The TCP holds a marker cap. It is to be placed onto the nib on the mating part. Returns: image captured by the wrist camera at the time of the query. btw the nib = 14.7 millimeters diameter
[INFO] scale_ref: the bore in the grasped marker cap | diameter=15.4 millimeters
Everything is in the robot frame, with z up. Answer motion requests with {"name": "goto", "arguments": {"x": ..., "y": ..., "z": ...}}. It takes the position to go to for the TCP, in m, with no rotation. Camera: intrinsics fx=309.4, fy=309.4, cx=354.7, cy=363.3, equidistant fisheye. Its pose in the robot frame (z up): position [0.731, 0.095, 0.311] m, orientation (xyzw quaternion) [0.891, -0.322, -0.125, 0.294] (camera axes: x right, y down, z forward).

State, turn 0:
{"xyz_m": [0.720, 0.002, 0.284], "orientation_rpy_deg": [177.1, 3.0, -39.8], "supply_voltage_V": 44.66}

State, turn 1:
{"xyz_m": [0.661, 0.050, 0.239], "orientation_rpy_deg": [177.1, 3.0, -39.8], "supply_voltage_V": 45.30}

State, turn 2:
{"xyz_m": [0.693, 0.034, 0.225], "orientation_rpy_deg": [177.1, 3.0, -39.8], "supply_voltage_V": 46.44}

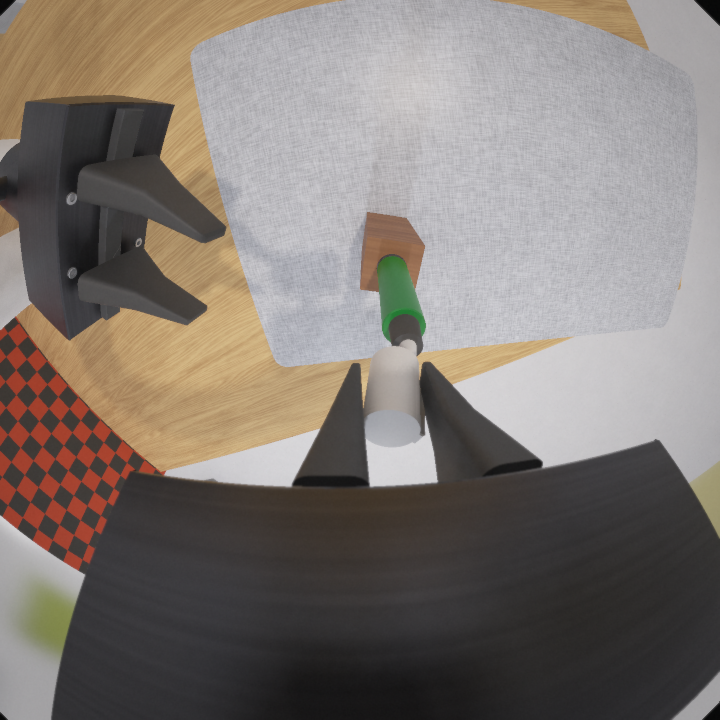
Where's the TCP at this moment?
[0.693, 0.034, 0.225]
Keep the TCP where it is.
{"name": "goto", "arguments": {"x": 0.693, "y": 0.034, "z": 0.225}}
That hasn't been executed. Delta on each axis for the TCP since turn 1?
[0.032, -0.016, -0.014]
